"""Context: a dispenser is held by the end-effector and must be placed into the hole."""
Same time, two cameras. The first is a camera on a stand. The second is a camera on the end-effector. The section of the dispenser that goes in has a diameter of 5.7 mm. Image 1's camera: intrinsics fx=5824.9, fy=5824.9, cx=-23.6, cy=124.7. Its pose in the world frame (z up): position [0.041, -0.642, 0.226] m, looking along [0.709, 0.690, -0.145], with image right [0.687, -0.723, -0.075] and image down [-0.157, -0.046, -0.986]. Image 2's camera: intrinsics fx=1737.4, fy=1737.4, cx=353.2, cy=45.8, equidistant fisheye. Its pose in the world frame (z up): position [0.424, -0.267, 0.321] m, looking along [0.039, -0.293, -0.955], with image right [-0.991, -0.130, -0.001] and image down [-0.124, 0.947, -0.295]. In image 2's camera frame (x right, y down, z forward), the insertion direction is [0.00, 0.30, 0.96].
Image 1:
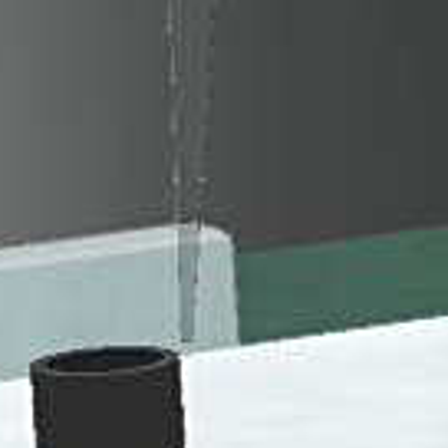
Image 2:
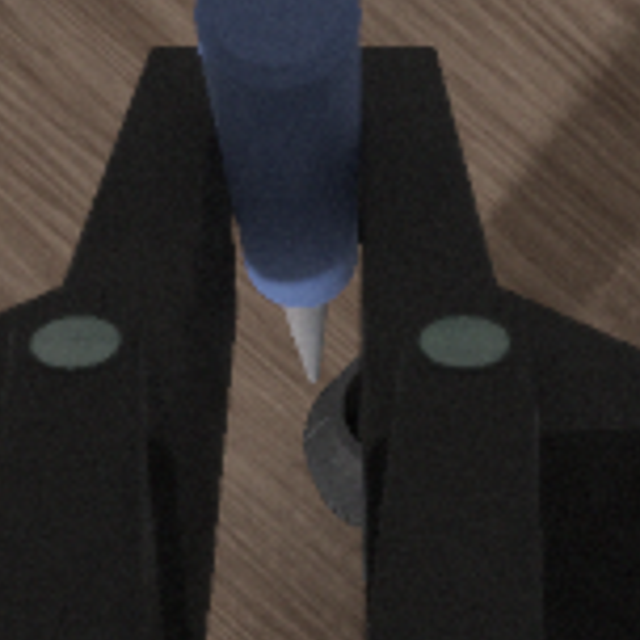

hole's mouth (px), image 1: (104, 360)
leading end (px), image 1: (186, 341)
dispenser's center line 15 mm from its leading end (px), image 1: (189, 182)
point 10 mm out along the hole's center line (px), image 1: (96, 252)
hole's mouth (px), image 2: (391, 406)
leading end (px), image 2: (313, 378)
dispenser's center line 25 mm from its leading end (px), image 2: (308, 324)
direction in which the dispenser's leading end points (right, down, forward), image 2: [0.00, 0.39, 0.92]
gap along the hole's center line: 0.2 mm
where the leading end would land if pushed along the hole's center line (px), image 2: (313, 378)
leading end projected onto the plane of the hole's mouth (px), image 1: (187, 343)

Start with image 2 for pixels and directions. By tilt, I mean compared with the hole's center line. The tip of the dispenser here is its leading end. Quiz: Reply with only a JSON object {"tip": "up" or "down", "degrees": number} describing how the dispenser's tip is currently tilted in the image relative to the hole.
{"tip": "down", "degrees": 5.9}

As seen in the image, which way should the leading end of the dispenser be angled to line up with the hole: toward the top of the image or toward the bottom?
top

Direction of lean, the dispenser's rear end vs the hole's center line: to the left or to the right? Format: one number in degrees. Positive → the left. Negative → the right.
-0.1

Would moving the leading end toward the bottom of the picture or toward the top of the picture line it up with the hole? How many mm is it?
3.2 mm down
